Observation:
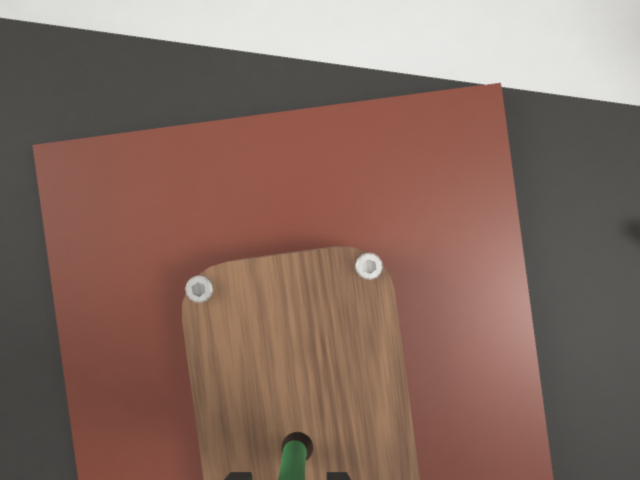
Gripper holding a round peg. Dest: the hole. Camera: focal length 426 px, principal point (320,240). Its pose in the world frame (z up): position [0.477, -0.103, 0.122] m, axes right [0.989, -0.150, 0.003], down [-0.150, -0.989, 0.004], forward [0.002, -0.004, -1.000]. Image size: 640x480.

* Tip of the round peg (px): (294,452)
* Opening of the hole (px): (297,447)
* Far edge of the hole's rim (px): (295,463)
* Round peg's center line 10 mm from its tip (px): (291,475)
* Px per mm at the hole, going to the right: 4.1
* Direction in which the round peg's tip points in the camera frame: [0.00, 0.00, 1.00]
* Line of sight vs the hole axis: 26 deg
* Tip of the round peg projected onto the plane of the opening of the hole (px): (294,450)
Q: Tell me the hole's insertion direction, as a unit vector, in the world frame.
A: [0.00, 0.00, -1.00]
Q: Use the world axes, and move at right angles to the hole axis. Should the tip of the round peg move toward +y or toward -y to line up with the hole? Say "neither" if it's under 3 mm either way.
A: neither
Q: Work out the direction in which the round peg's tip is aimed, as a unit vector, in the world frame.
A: [0.00, 0.00, -1.00]
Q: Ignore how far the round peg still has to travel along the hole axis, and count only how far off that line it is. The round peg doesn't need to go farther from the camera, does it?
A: No, it doesn't.
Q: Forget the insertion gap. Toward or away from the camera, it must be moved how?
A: Toward the camera
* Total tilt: 0 deg
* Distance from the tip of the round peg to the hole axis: 0.8 mm
